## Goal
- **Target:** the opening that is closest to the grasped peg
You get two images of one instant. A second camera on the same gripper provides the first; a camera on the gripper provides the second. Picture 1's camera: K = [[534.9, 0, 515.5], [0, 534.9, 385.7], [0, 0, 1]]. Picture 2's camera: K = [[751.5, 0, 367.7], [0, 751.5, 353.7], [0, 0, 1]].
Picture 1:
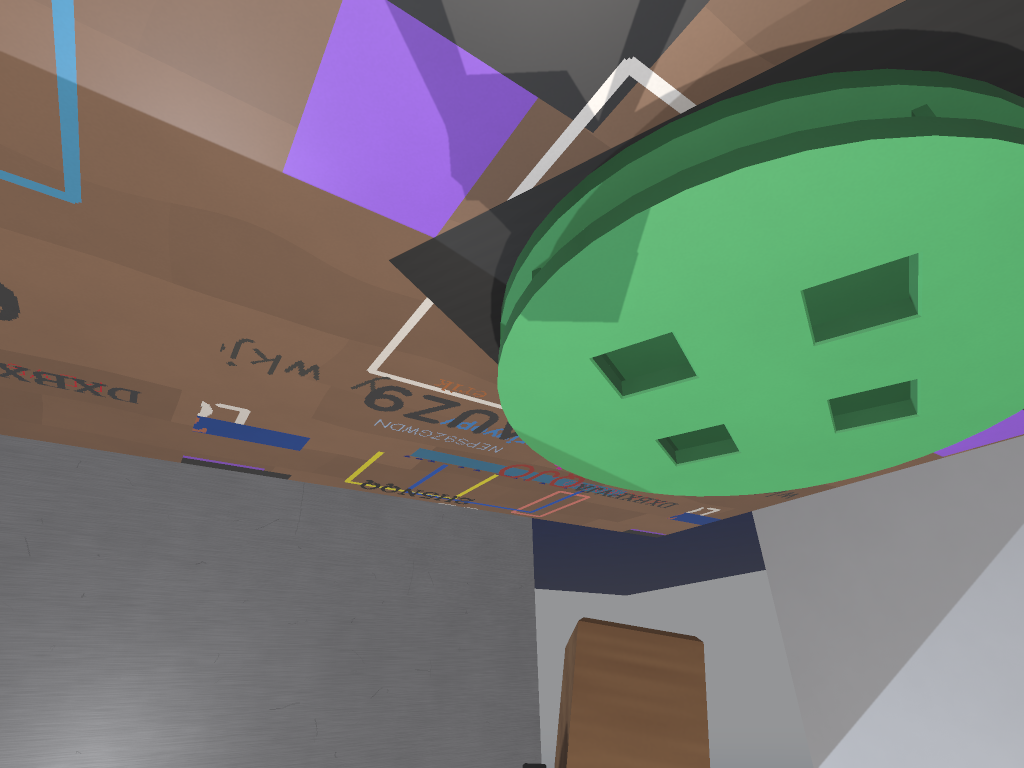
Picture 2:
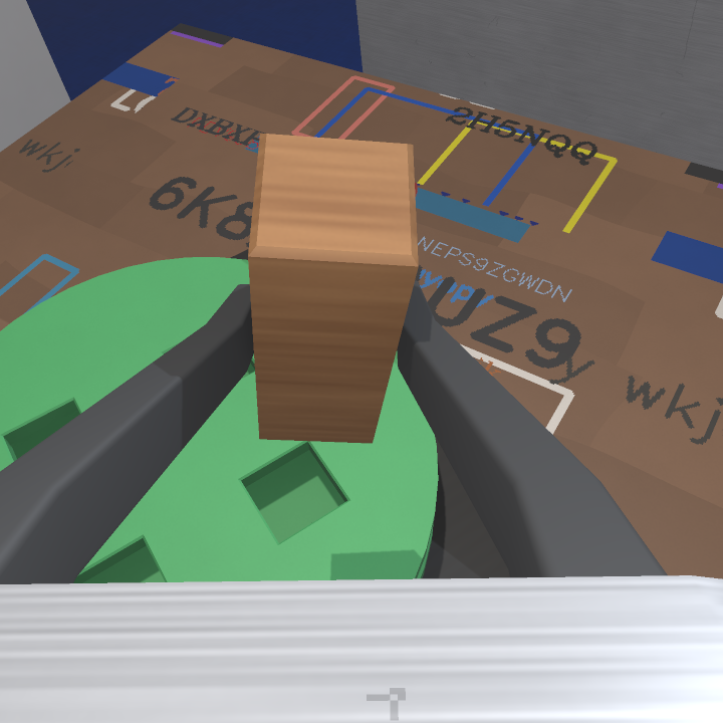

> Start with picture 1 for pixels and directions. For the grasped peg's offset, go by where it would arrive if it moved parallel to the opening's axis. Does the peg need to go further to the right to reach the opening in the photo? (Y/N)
Y

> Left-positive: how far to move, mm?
-12.1 mm

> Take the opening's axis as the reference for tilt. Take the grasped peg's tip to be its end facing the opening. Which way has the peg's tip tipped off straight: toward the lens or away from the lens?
Away from the lens, by 5°.

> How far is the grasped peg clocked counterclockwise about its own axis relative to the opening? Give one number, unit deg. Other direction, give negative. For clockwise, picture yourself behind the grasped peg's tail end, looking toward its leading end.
-33

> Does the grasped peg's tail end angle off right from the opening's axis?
No

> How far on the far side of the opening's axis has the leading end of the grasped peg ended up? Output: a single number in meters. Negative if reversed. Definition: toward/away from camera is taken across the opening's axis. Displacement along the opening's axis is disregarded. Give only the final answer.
-0.0163

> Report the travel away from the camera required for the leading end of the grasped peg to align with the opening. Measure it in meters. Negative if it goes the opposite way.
0.0163

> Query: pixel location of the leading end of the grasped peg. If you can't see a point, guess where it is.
[628, 639]

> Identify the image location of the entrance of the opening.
[645, 368]

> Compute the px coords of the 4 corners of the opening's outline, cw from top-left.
[591, 359], [672, 333], [697, 377], [622, 397]

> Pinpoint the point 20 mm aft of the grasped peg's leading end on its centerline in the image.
[625, 744]

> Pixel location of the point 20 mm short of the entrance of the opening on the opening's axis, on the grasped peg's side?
[652, 419]

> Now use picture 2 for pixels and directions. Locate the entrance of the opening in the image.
[293, 489]

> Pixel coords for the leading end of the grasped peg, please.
[317, 393]

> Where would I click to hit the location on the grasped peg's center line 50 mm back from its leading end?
[329, 266]

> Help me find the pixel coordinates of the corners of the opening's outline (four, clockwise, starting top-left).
[240, 479], [307, 440], [347, 499], [278, 542]

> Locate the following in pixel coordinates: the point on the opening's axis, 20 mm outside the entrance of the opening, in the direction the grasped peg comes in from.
[286, 464]

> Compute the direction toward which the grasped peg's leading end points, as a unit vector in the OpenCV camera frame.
[-0.10, 0.50, 0.86]

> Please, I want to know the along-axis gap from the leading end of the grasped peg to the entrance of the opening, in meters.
0.0857 m

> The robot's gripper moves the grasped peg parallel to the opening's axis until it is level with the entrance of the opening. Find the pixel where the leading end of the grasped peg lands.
[339, 524]

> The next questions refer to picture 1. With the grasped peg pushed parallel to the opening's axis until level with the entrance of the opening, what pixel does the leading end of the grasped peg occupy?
[604, 342]
